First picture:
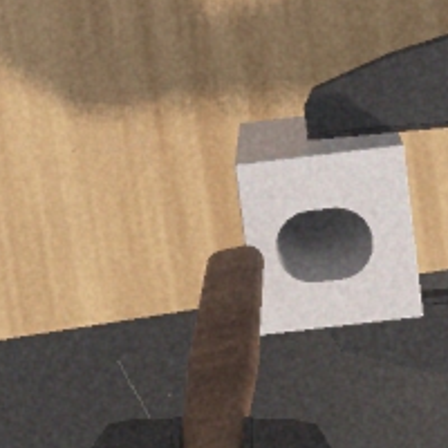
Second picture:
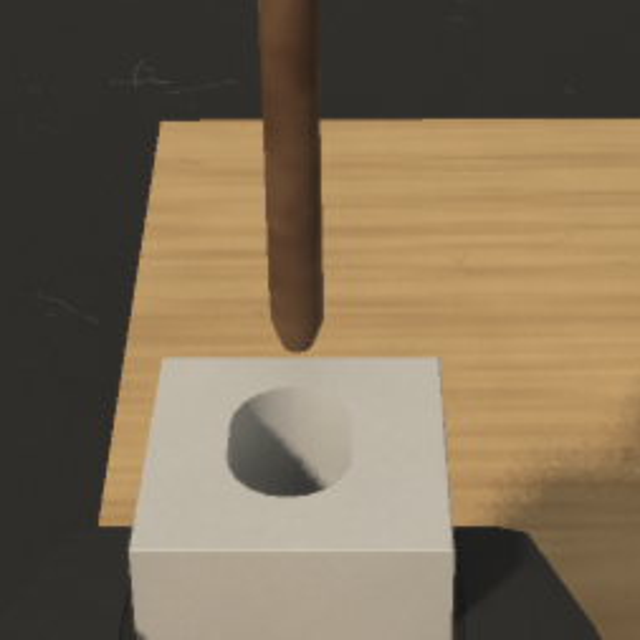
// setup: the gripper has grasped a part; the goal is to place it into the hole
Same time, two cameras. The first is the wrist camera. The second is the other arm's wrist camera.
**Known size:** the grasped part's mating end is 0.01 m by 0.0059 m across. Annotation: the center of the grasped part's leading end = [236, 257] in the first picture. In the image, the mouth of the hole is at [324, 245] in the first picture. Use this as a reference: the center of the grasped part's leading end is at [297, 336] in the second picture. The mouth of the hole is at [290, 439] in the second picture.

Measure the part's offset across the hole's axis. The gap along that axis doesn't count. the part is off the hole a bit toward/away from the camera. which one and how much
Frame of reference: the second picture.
away, 16 mm
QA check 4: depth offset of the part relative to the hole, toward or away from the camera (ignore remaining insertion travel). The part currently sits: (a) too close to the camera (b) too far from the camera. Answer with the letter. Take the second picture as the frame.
b
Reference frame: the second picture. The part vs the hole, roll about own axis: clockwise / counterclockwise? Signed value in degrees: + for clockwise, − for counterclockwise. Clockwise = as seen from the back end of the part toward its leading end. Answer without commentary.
-6
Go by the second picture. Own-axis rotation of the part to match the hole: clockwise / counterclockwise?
Clockwise
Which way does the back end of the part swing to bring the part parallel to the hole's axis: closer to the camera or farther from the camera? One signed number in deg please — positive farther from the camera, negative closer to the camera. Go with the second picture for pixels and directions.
-1
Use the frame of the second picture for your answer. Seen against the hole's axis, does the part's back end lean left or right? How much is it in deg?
0°
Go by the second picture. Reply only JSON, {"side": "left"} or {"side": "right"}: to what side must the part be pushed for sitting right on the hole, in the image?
{"side": "left"}
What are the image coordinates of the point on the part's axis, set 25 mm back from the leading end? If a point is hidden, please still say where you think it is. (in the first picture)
[230, 304]
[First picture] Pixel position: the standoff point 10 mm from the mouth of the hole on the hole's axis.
[326, 262]
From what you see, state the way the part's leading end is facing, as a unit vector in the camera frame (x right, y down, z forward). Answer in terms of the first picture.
[0.02, -0.11, 0.99]
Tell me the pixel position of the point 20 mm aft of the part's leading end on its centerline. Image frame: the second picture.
[292, 183]
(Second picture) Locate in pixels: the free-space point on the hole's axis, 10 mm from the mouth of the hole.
[288, 362]
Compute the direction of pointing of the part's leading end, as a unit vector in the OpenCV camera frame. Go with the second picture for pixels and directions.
[0.01, 0.90, 0.43]
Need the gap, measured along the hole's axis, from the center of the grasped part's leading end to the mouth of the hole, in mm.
2
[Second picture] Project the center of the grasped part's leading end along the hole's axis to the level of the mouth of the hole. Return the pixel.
[297, 348]
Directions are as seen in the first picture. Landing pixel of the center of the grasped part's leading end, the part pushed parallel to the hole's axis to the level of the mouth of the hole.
[236, 254]
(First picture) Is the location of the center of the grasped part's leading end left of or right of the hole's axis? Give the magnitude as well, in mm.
16 mm left
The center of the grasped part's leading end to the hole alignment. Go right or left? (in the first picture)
Right
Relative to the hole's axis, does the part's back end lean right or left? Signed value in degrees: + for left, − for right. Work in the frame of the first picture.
1
